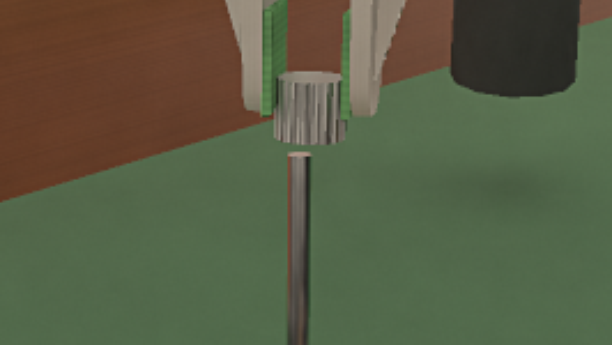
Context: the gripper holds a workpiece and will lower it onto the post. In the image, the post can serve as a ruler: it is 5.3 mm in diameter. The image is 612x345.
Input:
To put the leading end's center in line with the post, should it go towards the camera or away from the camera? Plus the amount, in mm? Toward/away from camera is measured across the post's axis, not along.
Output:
Unclear from this view: somewhere between 5.0 mm towards and 6.0 mm away. I'd look again from closer, or from another side.

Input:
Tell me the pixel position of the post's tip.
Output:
[299, 154]

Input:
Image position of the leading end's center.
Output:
[310, 137]

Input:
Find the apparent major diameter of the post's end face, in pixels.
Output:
23 px

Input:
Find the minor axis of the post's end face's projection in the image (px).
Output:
5 px

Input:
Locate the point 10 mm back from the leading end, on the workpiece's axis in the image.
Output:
[311, 94]

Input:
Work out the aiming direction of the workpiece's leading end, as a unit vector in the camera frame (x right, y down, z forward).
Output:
[-0.05, 0.99, 0.10]

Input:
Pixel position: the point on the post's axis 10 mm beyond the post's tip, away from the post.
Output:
[300, 111]

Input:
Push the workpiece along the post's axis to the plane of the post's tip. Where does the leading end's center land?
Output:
[310, 154]

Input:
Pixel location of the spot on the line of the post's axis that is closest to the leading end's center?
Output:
[299, 138]

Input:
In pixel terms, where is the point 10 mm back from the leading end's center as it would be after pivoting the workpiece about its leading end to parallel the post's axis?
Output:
[310, 94]
